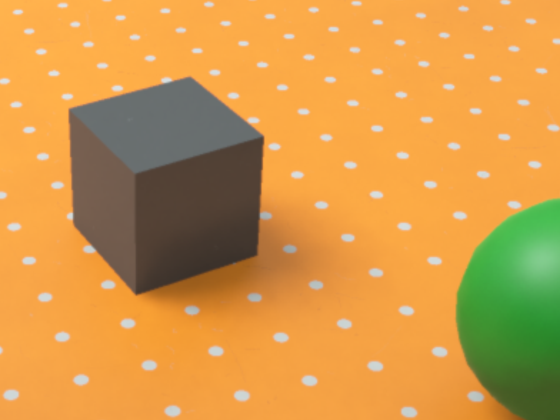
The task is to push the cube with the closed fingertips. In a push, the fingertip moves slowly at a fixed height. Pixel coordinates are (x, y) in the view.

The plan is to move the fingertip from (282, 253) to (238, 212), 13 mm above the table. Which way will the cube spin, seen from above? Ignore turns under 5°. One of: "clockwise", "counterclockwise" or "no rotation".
counterclockwise
